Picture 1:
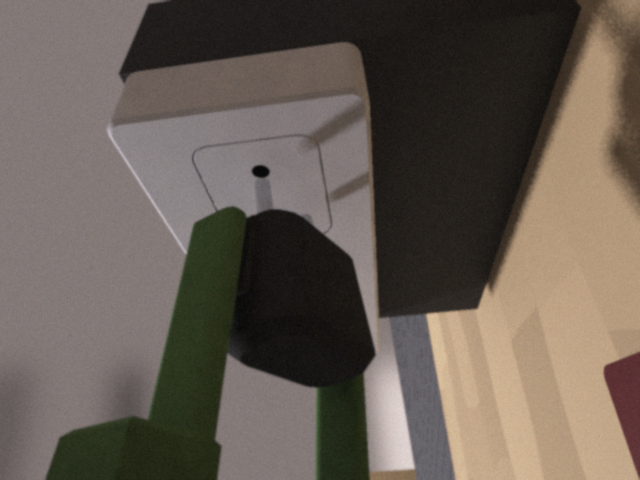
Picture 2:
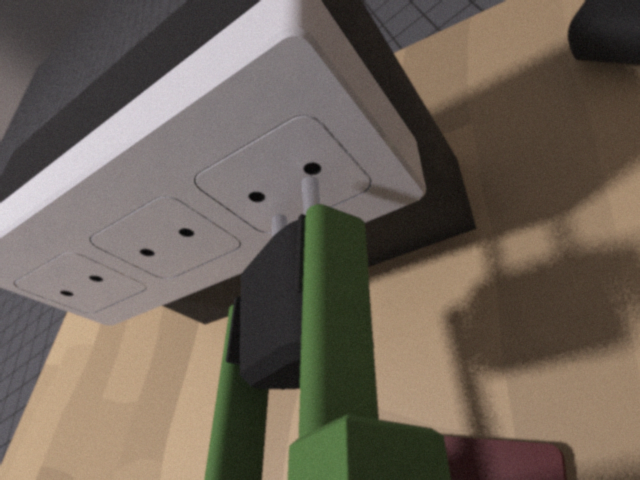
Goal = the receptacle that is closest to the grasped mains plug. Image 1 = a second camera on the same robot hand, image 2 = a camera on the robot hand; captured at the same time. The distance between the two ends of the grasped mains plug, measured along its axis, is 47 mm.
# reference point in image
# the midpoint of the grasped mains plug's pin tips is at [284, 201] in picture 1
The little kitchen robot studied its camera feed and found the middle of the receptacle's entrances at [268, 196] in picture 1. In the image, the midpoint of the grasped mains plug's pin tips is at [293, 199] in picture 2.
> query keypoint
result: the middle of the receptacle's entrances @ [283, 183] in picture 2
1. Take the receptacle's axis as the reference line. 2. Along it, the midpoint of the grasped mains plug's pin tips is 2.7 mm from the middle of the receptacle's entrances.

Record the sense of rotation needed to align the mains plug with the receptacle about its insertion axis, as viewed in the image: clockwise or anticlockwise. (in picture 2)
clockwise
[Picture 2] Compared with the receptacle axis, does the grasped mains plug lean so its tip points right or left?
left
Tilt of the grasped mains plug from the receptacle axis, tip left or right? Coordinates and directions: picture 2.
left
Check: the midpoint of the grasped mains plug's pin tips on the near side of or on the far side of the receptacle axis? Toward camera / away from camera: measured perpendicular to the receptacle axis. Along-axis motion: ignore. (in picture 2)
far side
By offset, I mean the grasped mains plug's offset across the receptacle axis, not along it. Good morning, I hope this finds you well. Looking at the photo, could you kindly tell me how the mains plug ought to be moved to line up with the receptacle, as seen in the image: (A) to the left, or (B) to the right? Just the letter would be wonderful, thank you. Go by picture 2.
A
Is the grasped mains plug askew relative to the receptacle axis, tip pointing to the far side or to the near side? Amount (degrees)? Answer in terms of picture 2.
near side, 6 deg
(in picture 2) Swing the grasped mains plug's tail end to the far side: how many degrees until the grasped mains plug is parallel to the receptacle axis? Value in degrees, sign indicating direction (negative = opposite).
-6
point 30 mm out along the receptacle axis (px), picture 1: [264, 289]
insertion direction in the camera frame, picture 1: [-0.04, -0.80, 0.60]
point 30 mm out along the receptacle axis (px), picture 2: [279, 281]
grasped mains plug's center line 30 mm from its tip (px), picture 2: [299, 303]
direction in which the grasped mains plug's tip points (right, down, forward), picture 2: [-0.08, -0.87, 0.48]
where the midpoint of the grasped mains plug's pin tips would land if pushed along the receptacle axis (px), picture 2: [293, 192]
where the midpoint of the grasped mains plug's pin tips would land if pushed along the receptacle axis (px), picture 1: [284, 194]
